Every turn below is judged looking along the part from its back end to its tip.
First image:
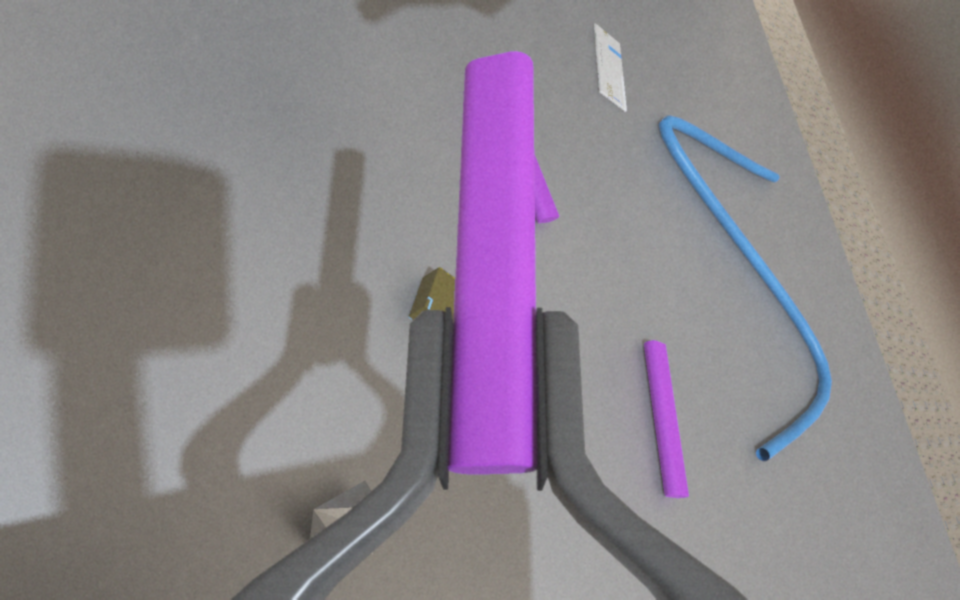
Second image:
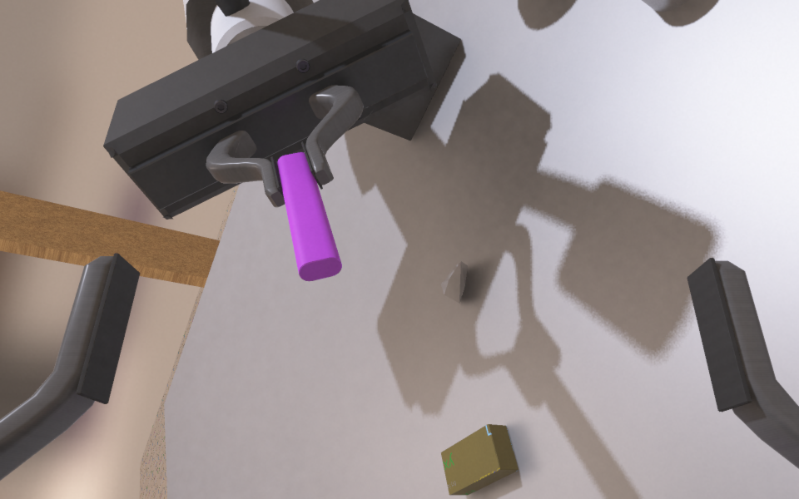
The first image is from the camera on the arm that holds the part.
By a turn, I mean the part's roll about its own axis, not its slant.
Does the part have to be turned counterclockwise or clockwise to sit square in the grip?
Clockwise

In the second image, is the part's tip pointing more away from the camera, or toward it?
Toward
